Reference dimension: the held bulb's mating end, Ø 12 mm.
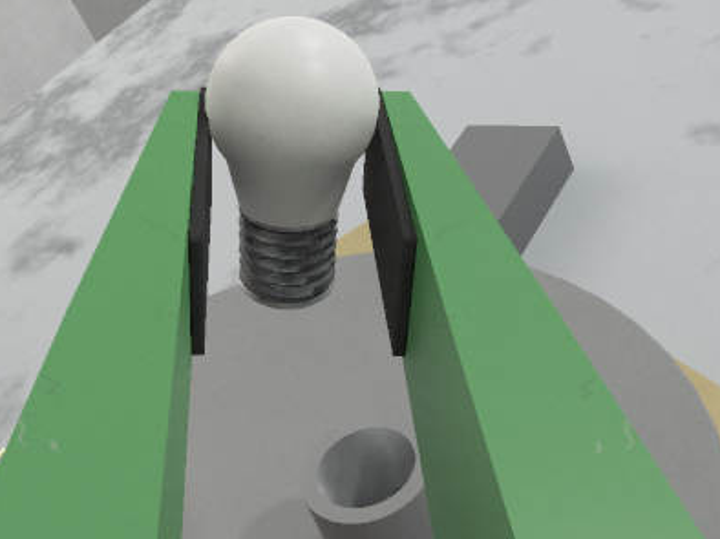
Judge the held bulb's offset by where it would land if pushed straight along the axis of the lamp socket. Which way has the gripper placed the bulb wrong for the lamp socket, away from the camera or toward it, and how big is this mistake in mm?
Away from the camera, 6.1 mm.
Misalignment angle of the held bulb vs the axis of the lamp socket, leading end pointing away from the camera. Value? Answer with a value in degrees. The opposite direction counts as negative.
5
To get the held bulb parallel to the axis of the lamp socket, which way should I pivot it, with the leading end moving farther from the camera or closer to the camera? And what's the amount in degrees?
closer, 5°
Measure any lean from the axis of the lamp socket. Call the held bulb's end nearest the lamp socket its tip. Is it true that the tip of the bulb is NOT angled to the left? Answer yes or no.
no
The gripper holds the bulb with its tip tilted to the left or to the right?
The tip is tilted to the left.
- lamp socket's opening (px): (365, 466)
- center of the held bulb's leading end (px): (286, 282)
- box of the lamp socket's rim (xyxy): [317, 427, 415, 507]
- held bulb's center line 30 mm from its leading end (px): (293, 59)
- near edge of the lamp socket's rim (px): (381, 502)
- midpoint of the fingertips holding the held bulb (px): (288, 138)
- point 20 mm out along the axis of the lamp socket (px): (314, 353)
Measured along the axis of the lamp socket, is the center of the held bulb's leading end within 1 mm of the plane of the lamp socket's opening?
no
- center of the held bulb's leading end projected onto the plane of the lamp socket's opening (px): (354, 434)
